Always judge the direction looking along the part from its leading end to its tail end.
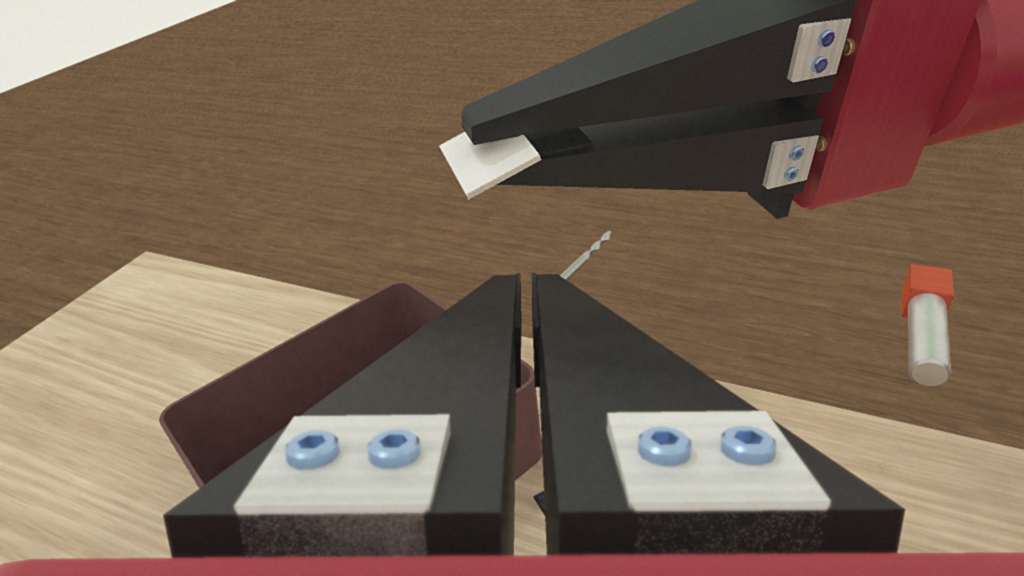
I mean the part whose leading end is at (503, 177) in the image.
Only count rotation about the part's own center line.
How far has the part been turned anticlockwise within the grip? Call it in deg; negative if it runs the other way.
+19
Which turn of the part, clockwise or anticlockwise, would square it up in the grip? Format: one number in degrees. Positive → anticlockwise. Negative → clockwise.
-19
